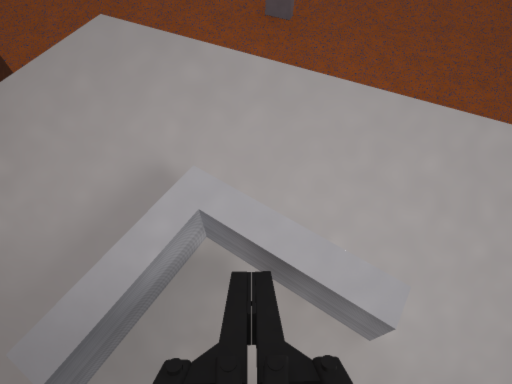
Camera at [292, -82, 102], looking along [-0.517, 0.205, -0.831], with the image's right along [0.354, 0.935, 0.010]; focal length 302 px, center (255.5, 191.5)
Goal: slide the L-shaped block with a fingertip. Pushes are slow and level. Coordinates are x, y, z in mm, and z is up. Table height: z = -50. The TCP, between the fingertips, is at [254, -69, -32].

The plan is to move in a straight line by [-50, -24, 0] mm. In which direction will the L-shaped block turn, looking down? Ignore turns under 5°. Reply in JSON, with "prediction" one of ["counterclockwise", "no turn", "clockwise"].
{"prediction": "no turn"}

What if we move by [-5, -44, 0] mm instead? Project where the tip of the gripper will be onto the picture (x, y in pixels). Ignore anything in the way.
[148, 312]

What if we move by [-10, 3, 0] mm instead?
[250, 263]

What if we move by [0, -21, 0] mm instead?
[206, 303]

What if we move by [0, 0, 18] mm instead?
[251, 272]

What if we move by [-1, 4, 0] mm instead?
[258, 279]
